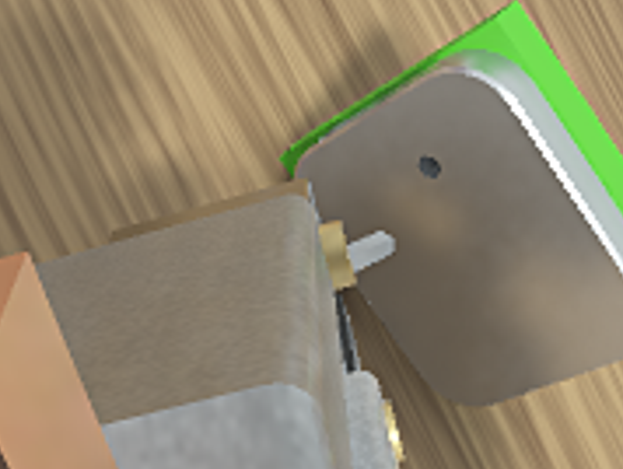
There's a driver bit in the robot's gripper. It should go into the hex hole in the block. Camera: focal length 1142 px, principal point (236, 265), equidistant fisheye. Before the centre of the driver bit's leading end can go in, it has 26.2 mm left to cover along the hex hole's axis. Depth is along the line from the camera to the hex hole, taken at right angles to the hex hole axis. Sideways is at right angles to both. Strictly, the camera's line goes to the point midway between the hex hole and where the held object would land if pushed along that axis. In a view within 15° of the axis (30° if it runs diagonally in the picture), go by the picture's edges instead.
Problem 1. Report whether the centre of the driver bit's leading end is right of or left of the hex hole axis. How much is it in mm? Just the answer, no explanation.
right, 3 mm
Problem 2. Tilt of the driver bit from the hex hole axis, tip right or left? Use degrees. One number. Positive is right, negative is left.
11
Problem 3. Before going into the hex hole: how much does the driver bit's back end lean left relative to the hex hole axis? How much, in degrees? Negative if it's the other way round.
11
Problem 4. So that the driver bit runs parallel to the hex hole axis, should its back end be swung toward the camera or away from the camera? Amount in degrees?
away, 14°
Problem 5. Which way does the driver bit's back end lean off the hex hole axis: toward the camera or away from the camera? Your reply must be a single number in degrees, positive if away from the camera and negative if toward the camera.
-14
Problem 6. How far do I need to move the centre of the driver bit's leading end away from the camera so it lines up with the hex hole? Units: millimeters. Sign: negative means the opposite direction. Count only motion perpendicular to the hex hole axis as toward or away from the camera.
4
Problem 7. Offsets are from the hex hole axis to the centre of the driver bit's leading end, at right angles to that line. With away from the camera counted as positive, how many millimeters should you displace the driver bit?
4 mm
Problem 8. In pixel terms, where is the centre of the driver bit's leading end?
(383, 244)
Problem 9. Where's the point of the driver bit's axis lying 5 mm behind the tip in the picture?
(367, 251)
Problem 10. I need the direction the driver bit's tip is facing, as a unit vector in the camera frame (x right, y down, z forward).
[0.56, -0.22, 0.80]
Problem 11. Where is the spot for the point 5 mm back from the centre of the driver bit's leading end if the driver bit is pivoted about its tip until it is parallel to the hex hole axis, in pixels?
(367, 261)
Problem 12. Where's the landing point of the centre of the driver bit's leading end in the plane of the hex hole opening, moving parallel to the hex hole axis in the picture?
(455, 165)
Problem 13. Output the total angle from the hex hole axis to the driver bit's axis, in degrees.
18°
